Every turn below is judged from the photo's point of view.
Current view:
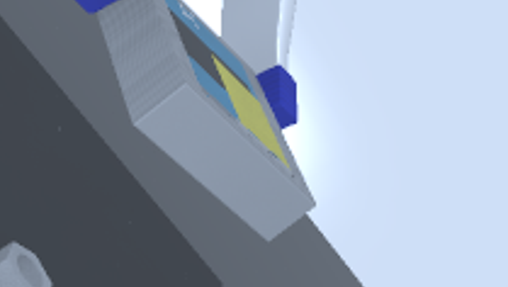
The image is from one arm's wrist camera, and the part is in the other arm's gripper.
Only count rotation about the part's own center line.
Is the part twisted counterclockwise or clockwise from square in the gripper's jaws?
Counterclockwise
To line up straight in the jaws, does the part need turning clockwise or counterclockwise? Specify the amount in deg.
Clockwise, 2 deg
